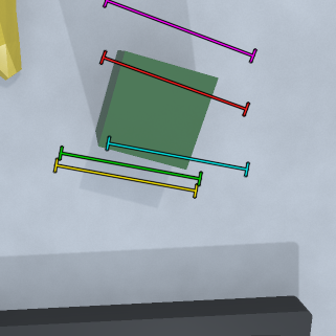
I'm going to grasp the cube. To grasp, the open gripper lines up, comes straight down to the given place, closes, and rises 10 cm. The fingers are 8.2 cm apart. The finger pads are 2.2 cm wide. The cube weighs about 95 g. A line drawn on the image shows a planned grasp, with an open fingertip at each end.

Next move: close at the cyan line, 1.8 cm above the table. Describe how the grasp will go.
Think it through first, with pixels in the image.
Open fingertips: (108, 143) and (246, 169)
Way in: a finger hits the cube at (109, 149).
Answer: A finger hits the cube on the way in.
